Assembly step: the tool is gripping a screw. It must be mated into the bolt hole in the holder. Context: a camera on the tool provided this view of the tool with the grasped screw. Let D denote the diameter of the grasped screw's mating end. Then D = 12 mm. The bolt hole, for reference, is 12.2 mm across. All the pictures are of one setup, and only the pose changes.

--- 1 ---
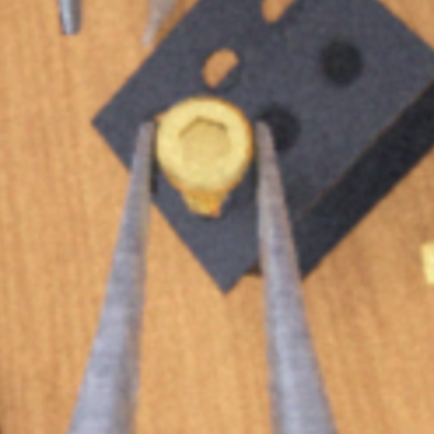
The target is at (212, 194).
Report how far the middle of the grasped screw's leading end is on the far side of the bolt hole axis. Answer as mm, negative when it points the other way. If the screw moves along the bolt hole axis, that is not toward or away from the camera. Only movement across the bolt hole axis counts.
-5
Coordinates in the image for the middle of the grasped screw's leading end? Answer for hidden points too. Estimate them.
(204, 192)
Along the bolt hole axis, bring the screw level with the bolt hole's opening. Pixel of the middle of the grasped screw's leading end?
(226, 197)

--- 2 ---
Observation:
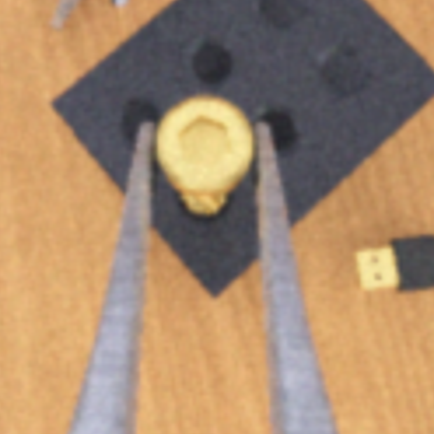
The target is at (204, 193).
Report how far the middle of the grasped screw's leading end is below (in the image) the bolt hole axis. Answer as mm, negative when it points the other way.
0
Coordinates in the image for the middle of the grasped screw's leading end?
(204, 192)
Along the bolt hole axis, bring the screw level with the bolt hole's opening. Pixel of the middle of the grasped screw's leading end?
(204, 193)

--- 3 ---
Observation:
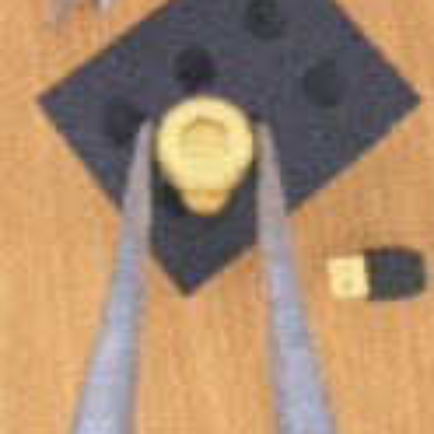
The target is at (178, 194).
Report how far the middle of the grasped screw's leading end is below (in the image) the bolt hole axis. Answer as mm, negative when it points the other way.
1
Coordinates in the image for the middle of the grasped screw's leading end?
(204, 192)
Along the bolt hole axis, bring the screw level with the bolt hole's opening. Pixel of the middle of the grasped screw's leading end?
(204, 196)

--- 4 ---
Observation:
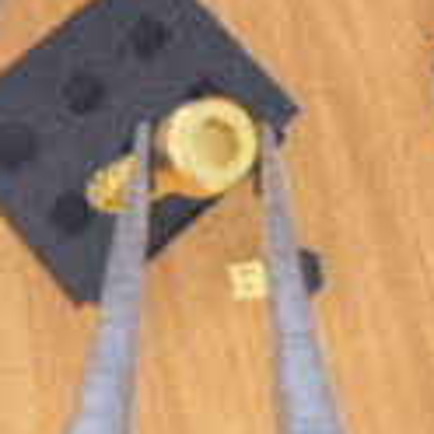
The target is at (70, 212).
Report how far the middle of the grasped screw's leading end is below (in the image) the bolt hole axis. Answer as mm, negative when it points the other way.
-3
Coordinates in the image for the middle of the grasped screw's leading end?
(108, 192)
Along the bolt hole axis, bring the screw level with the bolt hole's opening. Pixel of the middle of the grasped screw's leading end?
(117, 203)

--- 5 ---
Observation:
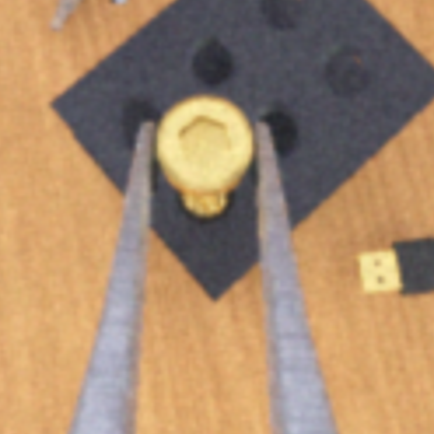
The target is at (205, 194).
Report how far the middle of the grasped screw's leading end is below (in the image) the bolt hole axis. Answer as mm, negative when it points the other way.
0
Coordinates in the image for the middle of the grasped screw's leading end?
(205, 194)
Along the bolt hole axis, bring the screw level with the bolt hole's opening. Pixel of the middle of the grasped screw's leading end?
(205, 194)

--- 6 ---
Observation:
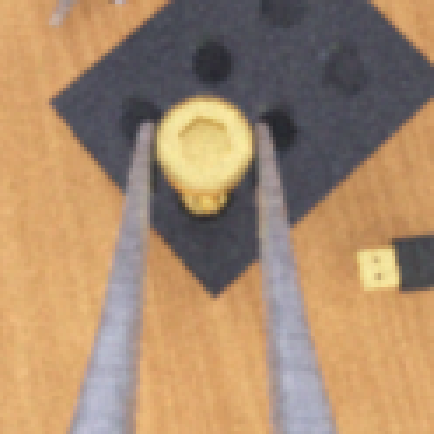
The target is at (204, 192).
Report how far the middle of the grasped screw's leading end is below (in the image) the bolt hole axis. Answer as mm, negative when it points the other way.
0
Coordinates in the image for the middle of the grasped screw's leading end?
(204, 192)
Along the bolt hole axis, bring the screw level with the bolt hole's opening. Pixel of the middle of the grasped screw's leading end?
(204, 192)

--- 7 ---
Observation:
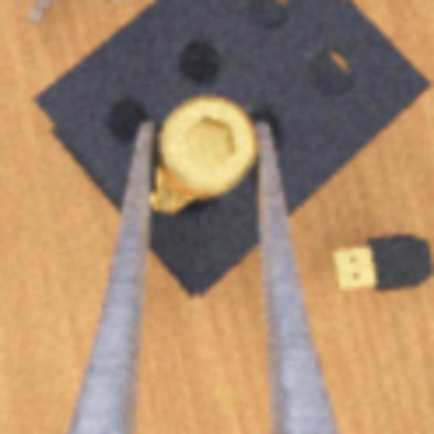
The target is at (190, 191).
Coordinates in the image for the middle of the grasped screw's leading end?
(167, 191)
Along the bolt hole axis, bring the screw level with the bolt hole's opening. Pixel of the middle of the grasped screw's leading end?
(167, 191)

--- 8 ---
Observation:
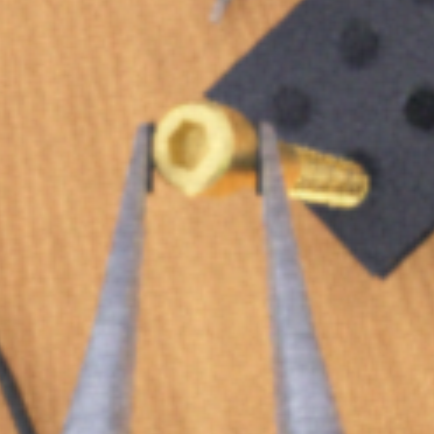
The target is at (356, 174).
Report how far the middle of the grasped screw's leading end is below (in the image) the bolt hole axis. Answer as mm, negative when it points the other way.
4
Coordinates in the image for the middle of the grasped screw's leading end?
(347, 184)
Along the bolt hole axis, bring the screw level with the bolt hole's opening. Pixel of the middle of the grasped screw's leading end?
(351, 190)
